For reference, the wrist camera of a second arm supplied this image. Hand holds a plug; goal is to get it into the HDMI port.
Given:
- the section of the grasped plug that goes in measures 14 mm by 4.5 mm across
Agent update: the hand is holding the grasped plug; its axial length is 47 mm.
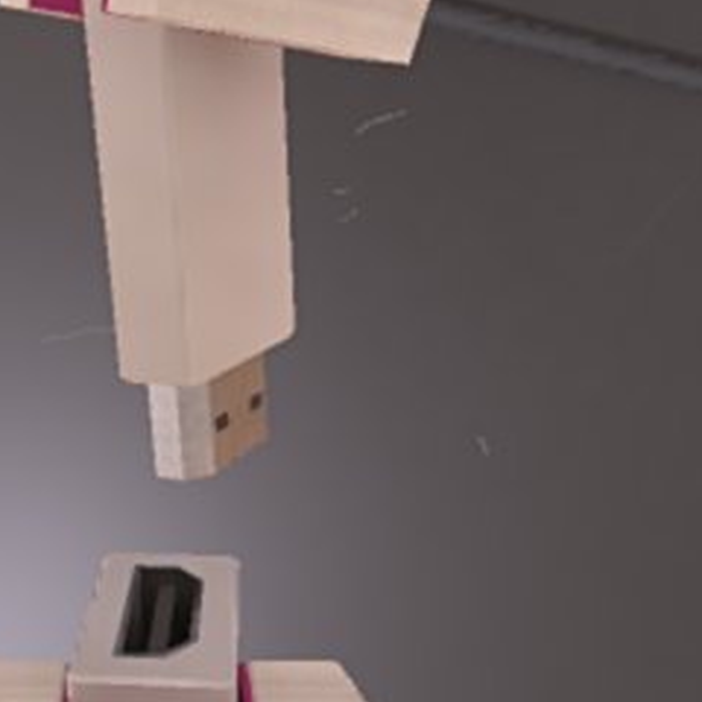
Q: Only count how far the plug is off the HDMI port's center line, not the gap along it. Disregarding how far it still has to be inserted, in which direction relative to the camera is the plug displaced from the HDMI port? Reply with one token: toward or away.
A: away
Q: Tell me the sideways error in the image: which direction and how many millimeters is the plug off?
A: Right, 4.8 mm
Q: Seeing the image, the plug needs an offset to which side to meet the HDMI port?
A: The left
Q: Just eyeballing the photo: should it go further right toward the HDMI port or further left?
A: It should go further left.
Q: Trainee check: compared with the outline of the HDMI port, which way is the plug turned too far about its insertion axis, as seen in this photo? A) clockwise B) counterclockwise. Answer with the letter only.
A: A
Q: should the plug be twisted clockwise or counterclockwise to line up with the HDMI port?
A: counterclockwise
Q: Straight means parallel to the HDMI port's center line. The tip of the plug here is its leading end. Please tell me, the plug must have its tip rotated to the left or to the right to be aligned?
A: To the left.
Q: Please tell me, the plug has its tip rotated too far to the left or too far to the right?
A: Too far to the right.
